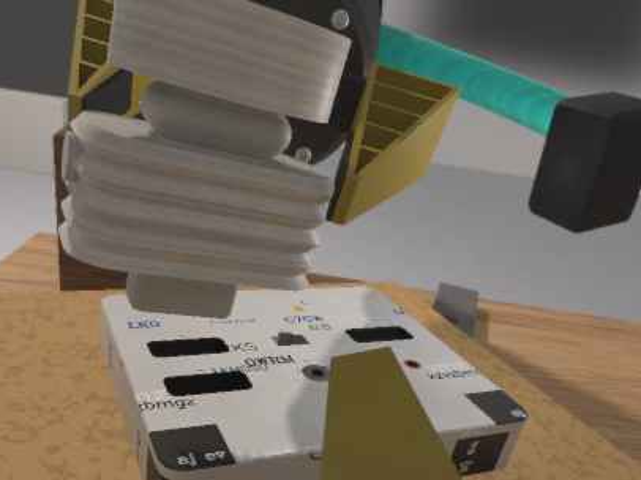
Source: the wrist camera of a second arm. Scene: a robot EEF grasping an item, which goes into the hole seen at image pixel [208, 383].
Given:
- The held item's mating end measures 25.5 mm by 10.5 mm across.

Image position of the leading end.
(178, 306)

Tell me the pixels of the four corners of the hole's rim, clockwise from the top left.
(161, 377), (243, 370), (255, 388), (169, 397)

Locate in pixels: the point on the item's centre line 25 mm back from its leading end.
(199, 206)

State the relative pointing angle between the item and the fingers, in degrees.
75

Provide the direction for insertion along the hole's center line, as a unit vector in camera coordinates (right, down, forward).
[-0.13, 0.85, 0.51]

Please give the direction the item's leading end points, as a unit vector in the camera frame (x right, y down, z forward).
[-0.26, 0.85, 0.45]

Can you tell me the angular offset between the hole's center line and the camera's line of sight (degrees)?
58

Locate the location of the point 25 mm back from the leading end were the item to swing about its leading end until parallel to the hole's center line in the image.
(184, 205)

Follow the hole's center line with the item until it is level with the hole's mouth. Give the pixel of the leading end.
(171, 408)

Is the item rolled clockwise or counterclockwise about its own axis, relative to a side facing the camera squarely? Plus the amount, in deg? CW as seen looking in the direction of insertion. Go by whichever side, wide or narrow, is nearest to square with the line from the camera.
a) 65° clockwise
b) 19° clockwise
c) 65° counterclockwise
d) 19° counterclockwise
d

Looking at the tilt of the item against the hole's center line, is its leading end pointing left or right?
left

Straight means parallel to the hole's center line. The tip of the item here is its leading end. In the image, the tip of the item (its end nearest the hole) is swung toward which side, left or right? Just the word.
left

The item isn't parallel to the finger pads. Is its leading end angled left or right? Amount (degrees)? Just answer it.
0°

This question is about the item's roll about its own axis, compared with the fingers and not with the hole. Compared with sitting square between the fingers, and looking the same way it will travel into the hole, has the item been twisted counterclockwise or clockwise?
counterclockwise

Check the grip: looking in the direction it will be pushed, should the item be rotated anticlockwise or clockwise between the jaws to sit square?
It should be rotated clockwise between the jaws.

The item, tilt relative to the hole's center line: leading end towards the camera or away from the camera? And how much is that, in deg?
3° towards

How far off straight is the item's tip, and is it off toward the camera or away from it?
3°, toward the camera

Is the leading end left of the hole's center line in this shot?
yes

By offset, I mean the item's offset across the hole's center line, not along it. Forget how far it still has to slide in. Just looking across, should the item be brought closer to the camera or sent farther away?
farther away
